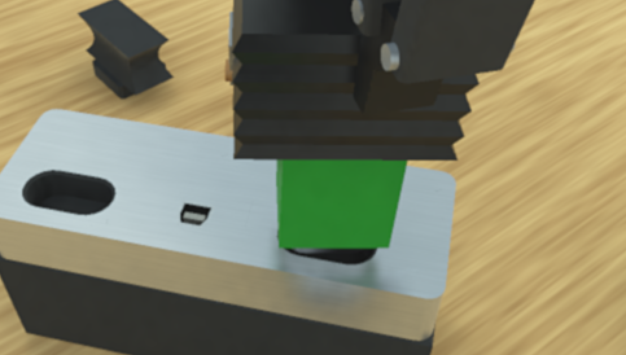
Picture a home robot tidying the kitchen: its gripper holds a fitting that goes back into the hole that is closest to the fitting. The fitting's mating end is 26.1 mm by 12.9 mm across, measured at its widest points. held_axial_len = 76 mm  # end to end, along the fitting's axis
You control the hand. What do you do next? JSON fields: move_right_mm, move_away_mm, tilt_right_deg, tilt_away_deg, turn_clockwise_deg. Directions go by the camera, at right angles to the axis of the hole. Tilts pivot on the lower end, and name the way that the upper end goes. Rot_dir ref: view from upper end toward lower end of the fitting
{"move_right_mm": 0.1, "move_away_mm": -0.1, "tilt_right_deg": -1, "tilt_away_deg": -2, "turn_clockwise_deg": 15}
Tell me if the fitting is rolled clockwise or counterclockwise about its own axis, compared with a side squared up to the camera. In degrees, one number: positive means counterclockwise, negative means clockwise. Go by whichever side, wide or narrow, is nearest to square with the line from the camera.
9
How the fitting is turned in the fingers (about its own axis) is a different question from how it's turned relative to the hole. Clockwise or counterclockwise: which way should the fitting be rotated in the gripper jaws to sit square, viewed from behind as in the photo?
Counterclockwise
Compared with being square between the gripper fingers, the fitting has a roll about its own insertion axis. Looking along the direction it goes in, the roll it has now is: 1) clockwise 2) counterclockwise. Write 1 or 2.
1
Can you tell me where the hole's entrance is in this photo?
(327, 238)
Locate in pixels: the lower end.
(327, 237)
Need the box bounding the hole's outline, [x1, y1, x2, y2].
[280, 216, 374, 262]
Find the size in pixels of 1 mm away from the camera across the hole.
2.6
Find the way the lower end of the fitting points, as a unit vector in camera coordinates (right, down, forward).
[-0.03, 0.69, 0.72]
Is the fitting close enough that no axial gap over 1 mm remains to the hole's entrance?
Yes
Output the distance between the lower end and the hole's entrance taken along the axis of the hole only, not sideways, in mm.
0.5 mm
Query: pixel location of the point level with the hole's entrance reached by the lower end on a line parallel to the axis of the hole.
(327, 238)
